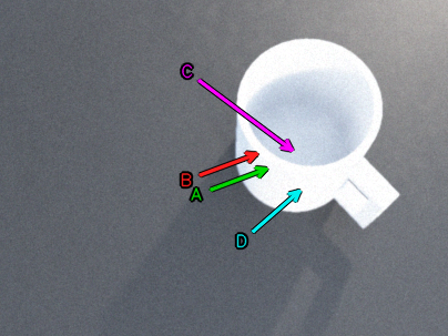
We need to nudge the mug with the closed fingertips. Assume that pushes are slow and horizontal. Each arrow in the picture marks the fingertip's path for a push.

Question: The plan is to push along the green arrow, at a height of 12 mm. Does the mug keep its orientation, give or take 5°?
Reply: Yes.
